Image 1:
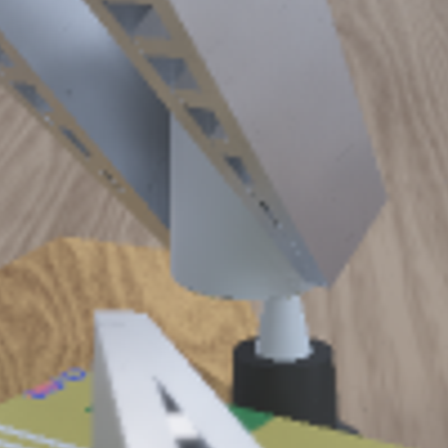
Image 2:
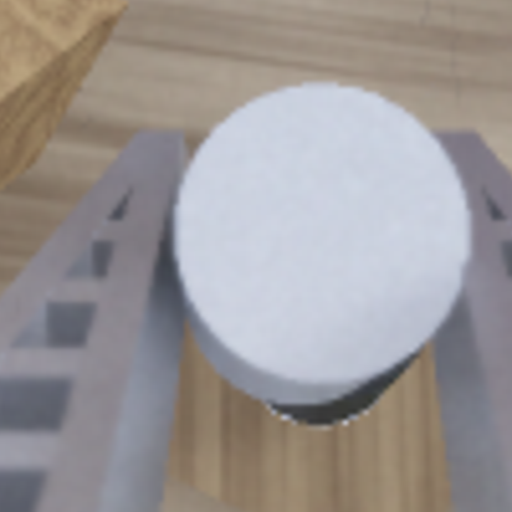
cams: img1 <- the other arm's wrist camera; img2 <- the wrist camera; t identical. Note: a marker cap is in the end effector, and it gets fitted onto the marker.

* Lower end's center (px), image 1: (245, 276)
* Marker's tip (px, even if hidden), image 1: (281, 289)
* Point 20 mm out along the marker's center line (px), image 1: (278, 150)
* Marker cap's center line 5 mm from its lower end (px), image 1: (245, 242)
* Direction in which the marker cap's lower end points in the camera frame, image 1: [0.04, 0.98, 0.20]
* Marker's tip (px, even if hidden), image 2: (338, 255)
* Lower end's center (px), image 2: (297, 286)
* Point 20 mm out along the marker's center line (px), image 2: (346, 218)
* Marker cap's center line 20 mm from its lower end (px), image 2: (310, 255)
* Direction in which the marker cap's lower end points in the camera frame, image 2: [-0.06, 0.36, 0.93]
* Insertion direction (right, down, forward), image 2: [-0.01, 0.37, 0.93]
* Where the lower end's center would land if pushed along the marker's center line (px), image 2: (297, 288)
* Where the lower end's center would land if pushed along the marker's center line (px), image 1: (245, 289)
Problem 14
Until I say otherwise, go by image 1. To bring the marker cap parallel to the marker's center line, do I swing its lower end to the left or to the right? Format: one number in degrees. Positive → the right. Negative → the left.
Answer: 2
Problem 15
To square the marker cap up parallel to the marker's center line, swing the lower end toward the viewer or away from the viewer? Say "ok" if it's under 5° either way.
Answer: ok
